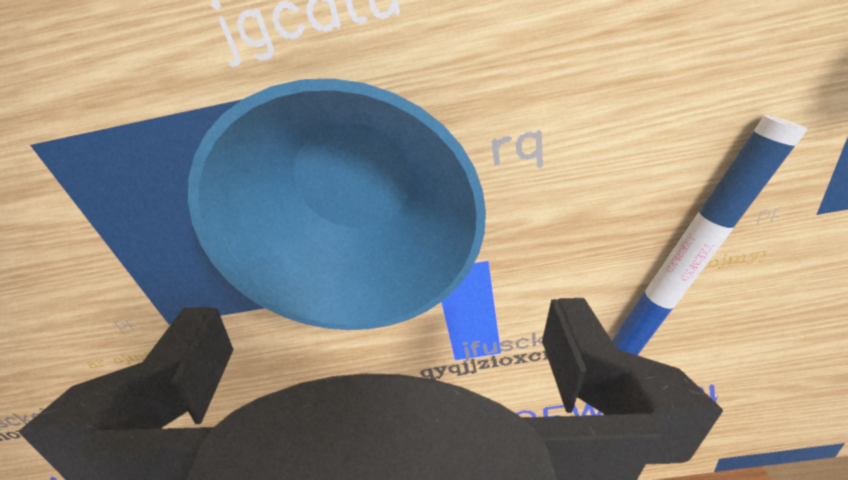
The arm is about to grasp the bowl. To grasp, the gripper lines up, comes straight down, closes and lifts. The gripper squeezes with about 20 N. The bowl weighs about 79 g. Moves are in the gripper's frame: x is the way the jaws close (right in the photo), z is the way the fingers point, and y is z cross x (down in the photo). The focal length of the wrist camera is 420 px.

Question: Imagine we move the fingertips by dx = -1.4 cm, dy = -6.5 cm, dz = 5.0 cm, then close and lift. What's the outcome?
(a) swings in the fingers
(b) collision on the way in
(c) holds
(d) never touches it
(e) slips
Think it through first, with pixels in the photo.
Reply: Open fingertips: (185, 88) and (496, 83)
Their height above the table: 2.5 cm
Way in: clear.
The fingers overlap it by 1.9 cm from their tips.
They meet a corner or a slope.
That's too steep for friction to hold.
Answer: e
